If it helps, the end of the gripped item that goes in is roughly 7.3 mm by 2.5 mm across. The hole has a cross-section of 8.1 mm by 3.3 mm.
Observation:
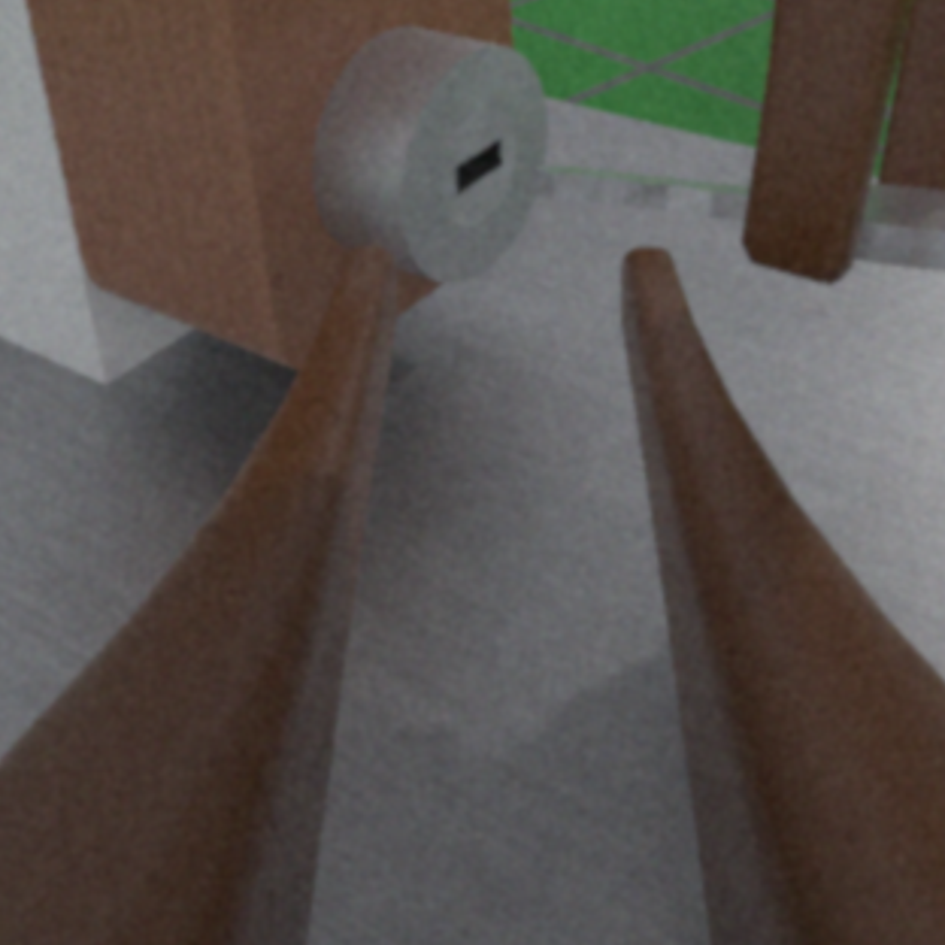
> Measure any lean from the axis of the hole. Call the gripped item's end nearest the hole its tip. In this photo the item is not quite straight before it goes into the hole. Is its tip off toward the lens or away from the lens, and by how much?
Toward the lens, 14°
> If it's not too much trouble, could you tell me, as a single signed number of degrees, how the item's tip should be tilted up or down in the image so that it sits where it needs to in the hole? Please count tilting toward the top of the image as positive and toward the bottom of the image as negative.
+8°
